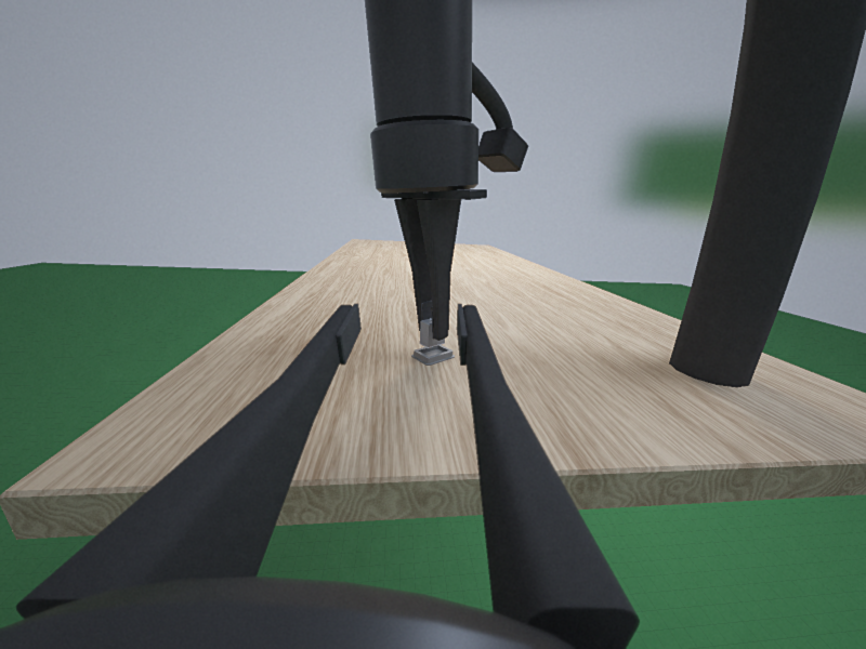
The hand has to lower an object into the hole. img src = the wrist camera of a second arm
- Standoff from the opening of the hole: 7 mm
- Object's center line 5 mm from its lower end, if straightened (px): (432, 339)
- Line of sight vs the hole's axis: 67°
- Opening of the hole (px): (433, 350)
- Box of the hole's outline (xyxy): [417, 345, 449, 356]
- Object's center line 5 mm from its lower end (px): (432, 339)
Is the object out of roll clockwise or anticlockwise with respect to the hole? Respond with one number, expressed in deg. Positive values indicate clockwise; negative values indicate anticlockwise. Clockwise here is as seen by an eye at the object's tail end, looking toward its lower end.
0
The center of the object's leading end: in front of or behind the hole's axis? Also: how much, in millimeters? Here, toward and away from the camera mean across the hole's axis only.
Hard to tell from this view: probably between 8 mm in front and 3 mm behind. I'd look again from closer, or from another side.
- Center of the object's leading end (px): (432, 344)
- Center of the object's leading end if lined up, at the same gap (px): (433, 344)
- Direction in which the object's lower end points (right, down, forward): [-0.05, 0.94, 0.32]
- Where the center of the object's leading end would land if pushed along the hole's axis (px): (431, 350)
